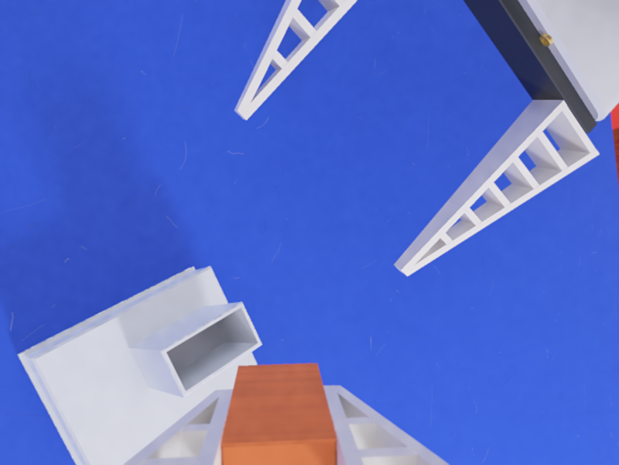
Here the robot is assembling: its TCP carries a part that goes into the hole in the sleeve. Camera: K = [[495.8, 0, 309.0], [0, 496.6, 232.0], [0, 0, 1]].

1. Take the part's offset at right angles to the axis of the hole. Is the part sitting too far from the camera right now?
Yes
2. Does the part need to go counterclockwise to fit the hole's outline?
Yes
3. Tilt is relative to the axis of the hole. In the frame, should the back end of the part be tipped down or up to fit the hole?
up
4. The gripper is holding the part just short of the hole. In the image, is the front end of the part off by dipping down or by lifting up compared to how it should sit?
up
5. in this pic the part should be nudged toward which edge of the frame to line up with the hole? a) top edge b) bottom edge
a
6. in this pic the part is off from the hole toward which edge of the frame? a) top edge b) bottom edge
b
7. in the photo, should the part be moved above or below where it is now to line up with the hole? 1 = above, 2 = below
1
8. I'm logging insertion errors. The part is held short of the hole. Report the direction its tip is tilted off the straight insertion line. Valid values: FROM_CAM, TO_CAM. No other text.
FROM_CAM
